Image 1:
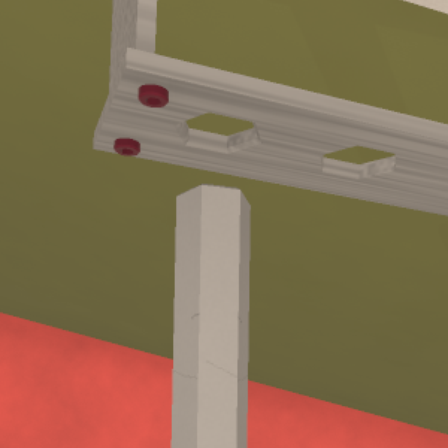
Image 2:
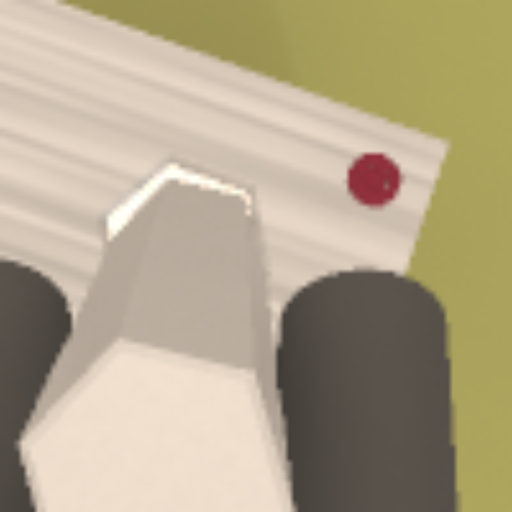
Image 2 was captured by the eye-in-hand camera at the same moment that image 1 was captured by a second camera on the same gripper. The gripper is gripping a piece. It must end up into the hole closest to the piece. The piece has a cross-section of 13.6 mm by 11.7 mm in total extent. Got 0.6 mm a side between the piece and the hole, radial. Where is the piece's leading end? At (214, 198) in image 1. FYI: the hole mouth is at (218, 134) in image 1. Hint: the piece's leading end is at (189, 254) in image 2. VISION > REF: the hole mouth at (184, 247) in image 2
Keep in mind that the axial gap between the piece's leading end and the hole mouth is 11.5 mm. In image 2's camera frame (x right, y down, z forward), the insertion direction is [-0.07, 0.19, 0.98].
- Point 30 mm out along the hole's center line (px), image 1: (211, 302)
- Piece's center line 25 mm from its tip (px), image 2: (184, 290)
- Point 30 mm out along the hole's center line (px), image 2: (189, 258)
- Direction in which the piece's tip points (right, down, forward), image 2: [-0.04, 0.11, 0.99]
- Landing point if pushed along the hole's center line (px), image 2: (187, 250)
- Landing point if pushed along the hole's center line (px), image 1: (217, 133)
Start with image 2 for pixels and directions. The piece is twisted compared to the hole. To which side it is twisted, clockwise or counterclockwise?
Counterclockwise
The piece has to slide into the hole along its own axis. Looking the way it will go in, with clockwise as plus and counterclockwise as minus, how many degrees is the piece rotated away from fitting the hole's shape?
-6°
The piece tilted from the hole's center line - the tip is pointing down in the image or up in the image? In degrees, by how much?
5 degrees up
